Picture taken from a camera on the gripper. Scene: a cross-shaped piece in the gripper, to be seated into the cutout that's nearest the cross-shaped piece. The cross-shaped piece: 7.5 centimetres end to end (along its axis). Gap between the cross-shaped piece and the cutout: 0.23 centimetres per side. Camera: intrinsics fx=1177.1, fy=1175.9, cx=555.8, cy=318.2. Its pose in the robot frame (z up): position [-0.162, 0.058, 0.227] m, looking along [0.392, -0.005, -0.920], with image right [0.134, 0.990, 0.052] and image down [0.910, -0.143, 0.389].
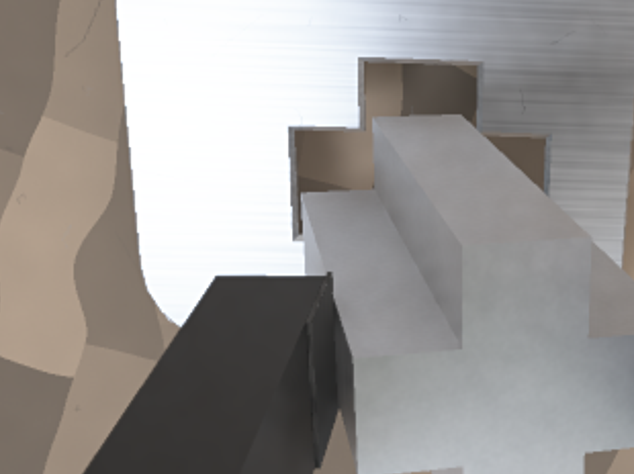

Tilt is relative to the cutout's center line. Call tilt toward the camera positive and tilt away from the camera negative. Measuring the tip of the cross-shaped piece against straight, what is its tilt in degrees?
-5°
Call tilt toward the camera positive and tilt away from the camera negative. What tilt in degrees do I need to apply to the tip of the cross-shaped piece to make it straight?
+5°
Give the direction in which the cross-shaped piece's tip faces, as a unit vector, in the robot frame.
[0.00, -0.23, -0.97]
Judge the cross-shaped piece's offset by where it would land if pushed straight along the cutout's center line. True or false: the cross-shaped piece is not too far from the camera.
False
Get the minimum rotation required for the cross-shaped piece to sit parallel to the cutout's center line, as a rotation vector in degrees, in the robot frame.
[13, 0, 0]
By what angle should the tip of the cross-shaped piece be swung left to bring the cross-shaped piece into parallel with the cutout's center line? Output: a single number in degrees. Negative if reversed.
-12
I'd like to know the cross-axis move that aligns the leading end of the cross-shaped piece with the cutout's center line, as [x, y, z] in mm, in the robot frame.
[-4.7, 0.6, 0.0]
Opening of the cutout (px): (420, 188)
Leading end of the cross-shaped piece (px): (419, 229)
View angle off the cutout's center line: 17°
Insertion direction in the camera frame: [-0.05, -0.39, 0.92]
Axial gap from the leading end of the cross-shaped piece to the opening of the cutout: 8.9 mm
